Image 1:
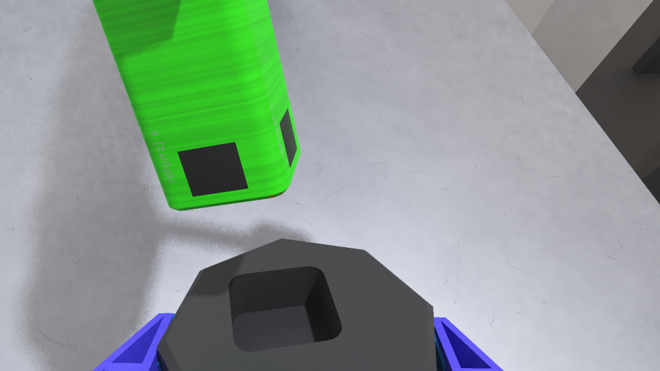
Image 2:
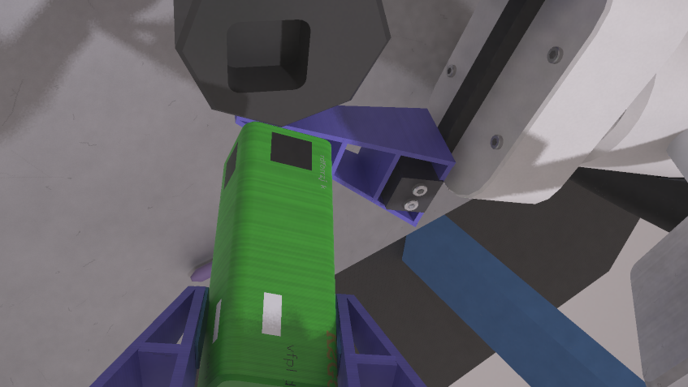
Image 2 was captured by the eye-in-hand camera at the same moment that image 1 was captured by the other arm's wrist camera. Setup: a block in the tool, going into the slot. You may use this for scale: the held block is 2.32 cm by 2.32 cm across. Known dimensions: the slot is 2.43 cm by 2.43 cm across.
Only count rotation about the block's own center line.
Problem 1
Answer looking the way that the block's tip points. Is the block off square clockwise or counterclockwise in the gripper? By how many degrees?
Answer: Clockwise, 18.3°
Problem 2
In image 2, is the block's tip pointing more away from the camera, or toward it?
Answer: Away
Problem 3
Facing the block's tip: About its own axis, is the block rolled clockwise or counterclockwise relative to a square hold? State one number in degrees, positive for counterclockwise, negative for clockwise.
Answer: 18.3
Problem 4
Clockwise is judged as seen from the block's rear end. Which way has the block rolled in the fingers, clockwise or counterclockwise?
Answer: Clockwise
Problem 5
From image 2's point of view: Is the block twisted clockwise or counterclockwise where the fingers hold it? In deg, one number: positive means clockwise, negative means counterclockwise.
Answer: 18.3
